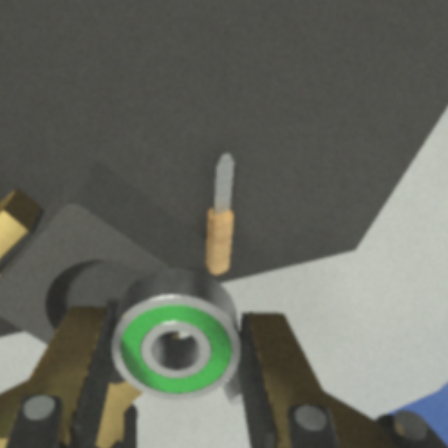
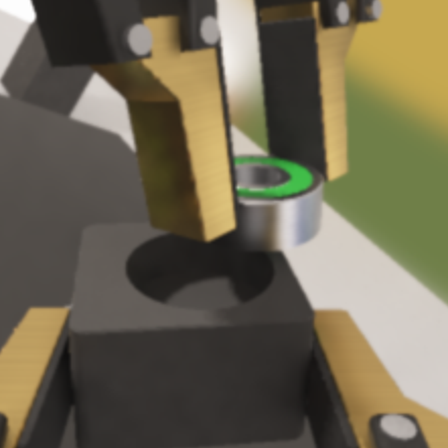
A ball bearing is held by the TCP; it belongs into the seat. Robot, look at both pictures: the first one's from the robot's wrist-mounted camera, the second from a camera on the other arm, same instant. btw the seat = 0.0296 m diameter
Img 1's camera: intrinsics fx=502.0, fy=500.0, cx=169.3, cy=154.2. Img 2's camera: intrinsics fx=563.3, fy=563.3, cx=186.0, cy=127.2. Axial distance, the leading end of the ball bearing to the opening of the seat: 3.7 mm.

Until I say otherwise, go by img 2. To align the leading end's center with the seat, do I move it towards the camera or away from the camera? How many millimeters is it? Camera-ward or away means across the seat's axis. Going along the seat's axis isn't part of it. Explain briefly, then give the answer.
Img 2: leading end at (253, 219), seat at (199, 265)
Img 1: leading end at (176, 319), seat at (104, 309)
Let g be the gap along the axis, d the offset away from img 2's camera, and s the offset to the right in img 2
s ≈ 10.9 mm
In img 2 it looks 10.0 mm out along the axis: 0.86 g + 0.51 d - 0.03 s = 10.0
In img 1 it looks -0.9 mm out along the axis: 0.65 g - 0.6 d + 0.47 s = -0.9
Solving: g = 3.7 mm, d = 14.0 mm
Final answer: Towards, 14.0 mm
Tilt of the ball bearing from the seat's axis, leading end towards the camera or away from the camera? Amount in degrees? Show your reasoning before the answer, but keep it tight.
If it were straight, the ball bearing would be seen about 64° from end-on
It's seen about 65° from end-on
Its back end leans 65 - 64 = 1° away from the camera, so its leading end points towards the camera
Final answer: Towards, 1°
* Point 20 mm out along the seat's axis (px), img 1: (91, 373)
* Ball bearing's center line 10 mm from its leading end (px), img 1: (175, 349)
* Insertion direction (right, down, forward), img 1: [0.02, -0.38, 0.92]
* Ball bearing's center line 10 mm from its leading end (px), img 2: (254, 176)
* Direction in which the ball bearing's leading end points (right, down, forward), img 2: [0.02, 0.96, 0.28]
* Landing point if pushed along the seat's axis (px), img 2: (253, 234)
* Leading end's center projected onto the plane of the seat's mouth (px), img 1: (176, 309)
